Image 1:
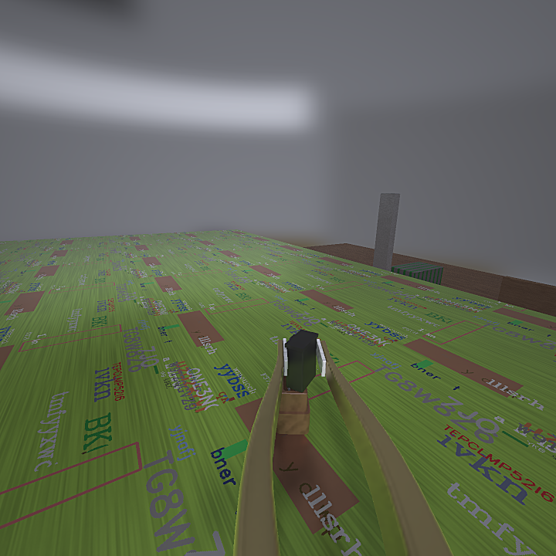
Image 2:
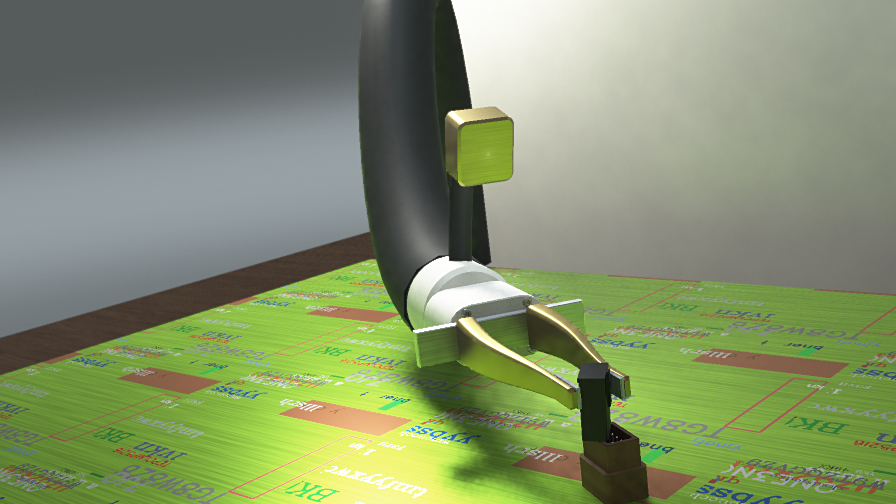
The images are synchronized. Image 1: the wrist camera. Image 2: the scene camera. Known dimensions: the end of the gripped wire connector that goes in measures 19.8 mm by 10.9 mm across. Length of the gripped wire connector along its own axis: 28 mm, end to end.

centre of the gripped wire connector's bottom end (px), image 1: x=301, y=381
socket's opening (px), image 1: x=292, y=379
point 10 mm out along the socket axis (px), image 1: x=293, y=365
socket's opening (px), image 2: x=609, y=433
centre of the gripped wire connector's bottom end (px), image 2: x=596, y=432
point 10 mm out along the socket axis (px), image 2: x=607, y=411
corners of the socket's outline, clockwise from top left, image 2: x=587, y=428, x=611, y=423, x=633, y=437, x=608, y=443
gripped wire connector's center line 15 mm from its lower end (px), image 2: x=594, y=399
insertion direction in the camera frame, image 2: [0.11, 0.97, 0.20]
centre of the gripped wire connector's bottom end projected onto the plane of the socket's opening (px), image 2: x=596, y=434
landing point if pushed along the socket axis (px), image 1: x=301, y=382
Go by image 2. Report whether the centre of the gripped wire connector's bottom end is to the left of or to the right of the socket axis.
left
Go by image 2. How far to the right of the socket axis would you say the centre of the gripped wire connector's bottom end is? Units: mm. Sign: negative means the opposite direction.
-5.5
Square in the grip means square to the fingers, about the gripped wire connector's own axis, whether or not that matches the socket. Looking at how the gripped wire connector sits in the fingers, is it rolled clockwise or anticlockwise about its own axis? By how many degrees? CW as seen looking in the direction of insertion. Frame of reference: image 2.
30° clockwise
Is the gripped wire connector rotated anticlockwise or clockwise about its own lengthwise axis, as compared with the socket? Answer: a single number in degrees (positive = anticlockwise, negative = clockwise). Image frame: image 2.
-30
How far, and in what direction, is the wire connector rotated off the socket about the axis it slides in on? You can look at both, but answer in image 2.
30 degrees clockwise
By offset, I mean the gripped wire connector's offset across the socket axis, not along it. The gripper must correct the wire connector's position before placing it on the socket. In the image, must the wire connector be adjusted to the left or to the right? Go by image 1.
To the left
